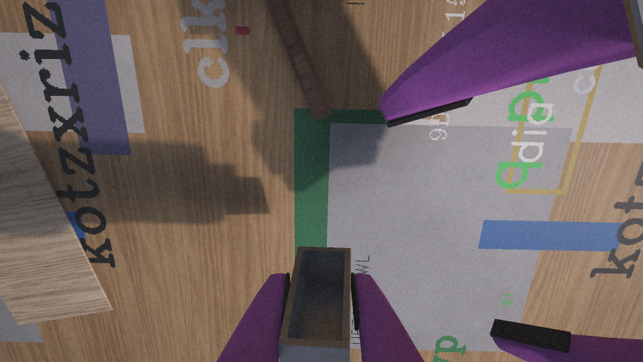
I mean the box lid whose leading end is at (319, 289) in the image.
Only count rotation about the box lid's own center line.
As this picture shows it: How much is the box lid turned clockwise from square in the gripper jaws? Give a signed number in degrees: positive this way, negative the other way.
5
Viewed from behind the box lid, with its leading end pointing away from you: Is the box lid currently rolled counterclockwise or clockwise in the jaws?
counterclockwise
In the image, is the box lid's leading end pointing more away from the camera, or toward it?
toward
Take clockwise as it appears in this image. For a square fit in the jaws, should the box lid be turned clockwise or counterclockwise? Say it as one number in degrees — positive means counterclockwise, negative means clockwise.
5
